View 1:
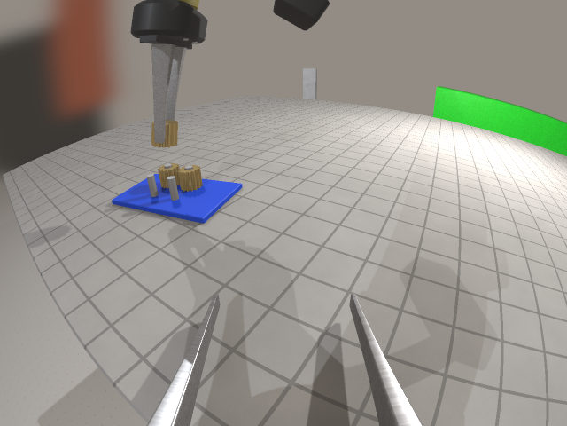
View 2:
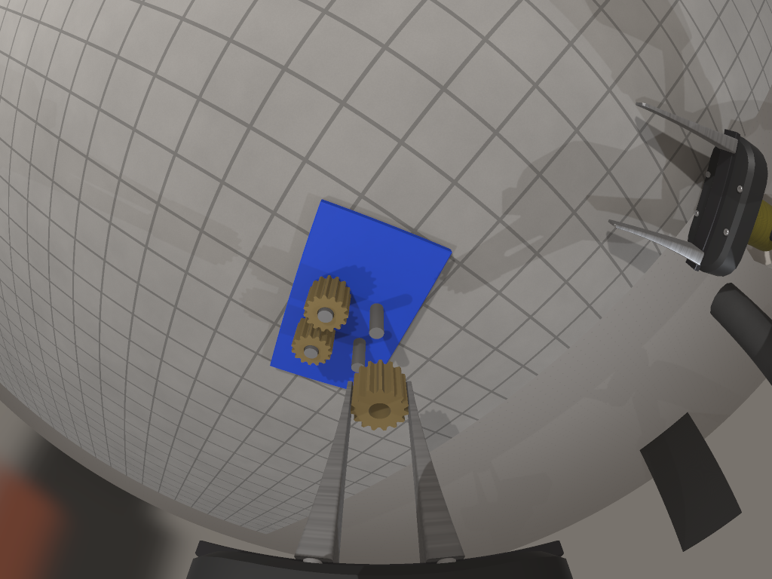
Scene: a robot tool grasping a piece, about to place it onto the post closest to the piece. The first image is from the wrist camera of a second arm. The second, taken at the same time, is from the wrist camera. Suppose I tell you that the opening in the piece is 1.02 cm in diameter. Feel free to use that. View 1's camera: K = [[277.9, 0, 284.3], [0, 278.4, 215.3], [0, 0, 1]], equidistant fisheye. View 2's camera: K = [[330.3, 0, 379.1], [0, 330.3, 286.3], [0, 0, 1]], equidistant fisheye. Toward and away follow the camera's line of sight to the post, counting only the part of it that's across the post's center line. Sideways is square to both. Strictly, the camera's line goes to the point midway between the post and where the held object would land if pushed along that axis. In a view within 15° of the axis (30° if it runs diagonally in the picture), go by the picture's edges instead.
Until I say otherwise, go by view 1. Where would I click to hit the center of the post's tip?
[171, 177]

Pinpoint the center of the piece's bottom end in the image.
[164, 144]

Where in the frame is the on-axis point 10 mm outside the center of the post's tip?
[169, 168]

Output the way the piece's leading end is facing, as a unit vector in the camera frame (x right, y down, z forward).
[-0.16, 0.86, 0.49]

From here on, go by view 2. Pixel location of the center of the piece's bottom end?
[379, 380]

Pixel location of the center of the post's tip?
[376, 333]

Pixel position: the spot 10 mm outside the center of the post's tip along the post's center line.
[376, 344]

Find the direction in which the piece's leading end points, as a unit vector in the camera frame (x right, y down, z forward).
[0.00, -0.38, 0.93]

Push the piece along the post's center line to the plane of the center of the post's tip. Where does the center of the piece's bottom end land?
[379, 333]

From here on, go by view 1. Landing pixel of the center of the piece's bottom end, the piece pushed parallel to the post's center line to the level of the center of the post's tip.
[170, 178]

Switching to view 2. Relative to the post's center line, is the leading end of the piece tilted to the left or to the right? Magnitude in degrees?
right, 0.2°

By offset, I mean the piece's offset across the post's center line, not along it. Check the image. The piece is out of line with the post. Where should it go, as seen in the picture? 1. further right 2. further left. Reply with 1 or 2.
2

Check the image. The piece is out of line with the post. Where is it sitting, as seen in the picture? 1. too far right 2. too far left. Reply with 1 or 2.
1

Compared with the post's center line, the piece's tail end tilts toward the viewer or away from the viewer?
toward

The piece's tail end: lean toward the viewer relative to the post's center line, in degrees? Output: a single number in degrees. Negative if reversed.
9.9

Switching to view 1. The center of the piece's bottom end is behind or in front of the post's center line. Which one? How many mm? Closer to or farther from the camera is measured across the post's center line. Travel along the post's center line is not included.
in front, 1.6 mm

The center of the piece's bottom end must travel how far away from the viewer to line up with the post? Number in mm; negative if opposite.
1.6
